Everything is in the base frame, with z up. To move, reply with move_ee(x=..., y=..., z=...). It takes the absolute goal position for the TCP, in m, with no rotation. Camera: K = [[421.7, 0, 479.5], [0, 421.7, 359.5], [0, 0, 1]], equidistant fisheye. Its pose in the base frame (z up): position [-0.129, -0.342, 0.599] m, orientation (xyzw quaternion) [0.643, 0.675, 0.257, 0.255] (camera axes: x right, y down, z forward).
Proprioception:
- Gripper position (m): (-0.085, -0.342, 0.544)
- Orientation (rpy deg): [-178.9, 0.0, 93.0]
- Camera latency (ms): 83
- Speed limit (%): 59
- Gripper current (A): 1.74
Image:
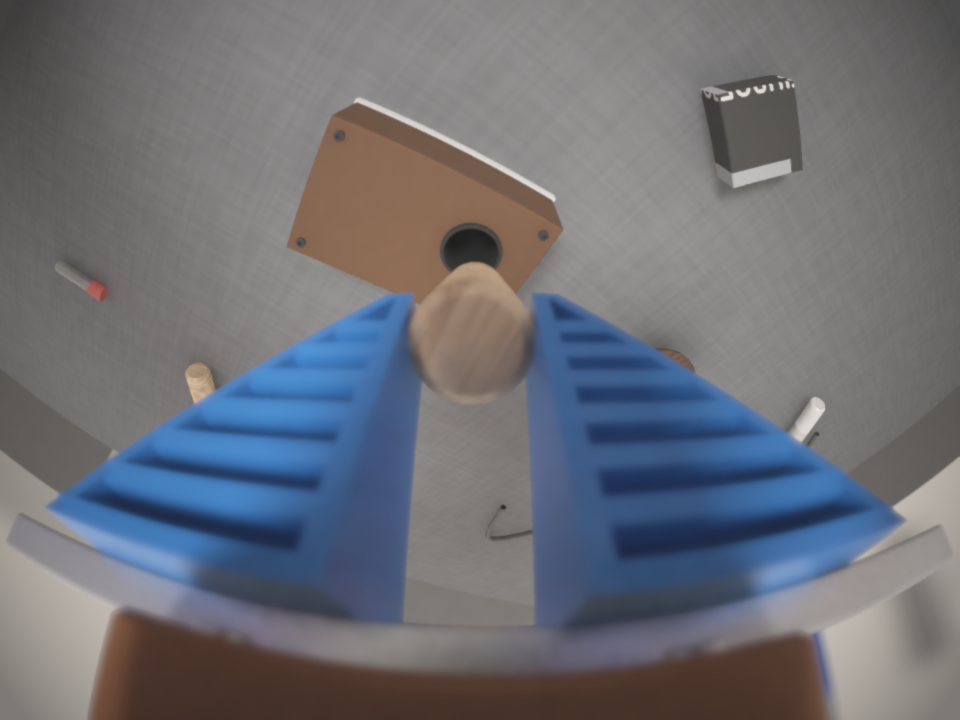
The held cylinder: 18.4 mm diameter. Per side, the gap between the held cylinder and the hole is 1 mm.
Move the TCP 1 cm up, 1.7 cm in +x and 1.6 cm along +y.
move_ee(x=-0.068, y=-0.326, z=0.554)
